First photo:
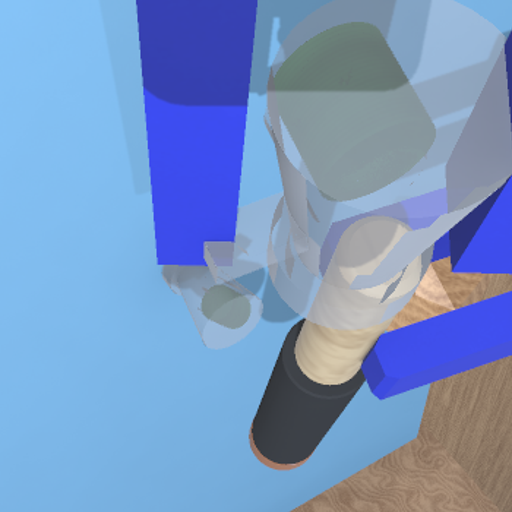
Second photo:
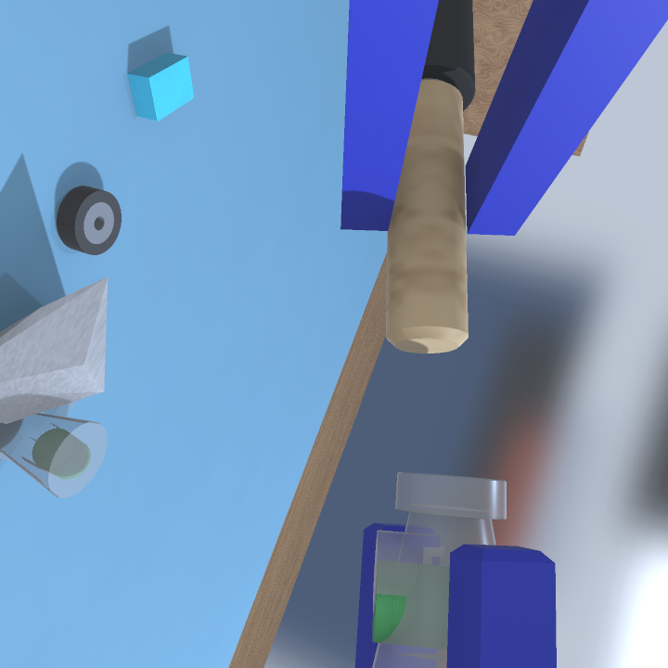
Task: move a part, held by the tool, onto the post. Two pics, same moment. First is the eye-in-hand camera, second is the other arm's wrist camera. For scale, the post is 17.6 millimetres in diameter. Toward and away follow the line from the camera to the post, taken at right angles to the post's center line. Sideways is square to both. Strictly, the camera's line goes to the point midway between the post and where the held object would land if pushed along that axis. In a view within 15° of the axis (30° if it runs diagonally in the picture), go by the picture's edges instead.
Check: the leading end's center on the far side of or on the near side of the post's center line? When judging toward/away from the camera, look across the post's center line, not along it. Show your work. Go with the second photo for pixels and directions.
The second photo: leading end at (451, 476), post at (426, 346)
The first photo: leading end at (343, 259), post at (383, 252)
Let g be the gap along the axis, d the offset away from the second photo's camera, and s the offset to the right in the second photo
s ≈ 5.1 mm
In the second photo it looks 30.3 mm out along the axis: 0.97 g + 0.24 d = 30.3
In the first photo it looks -3.8 mm out along the axis: 0.47 g - 0.76 d - 0.45 s = -3.8
Solving: g = 26.7 mm, d = 18.5 mm
Final answer: Far side
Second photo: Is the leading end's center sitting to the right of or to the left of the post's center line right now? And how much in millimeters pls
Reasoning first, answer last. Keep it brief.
Leading end at (451, 476), post at (426, 346)
Gap along the axis ≈ 26.6 mm
Pushed straight on, it lands at (449, 364)
Its miss has a component of 22.4 px right
Scale that way ≈ 4.42 px/mm
Offset = 22.4 / 4.42 = 5.1 mm
Final answer: Right, 5.1 mm
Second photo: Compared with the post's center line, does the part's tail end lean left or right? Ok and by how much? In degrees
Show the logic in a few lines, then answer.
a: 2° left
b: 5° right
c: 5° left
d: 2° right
Leading end at (451, 476)
30 mm back along its center line: (446, 616)
If it were straight, that would be at (453, 617)
The difference has a component of 6.2 px left
At about 4.66 px/mm, that's 6.2 / 4.66 = 1.3 mm
Its tail end leans asin(1.3 / 30) = 2° that way, so its leading end points right
Final answer: a
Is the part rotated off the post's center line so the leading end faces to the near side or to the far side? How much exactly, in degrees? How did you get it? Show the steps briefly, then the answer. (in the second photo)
If it were straight, the part would be seen about 89° from end-on
It's seen about 89° from end-on
Its tail end leans 89 - 89 = 0°
Final answer: 0°
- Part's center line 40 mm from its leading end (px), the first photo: (397, 107)
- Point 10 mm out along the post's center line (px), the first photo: (396, 228)
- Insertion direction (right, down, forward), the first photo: [-0.03, 0.26, 0.97]
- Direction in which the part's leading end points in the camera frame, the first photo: [0.00, 0.29, 0.96]
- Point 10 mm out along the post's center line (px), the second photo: (426, 392)
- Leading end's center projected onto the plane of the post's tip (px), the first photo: (317, 318)
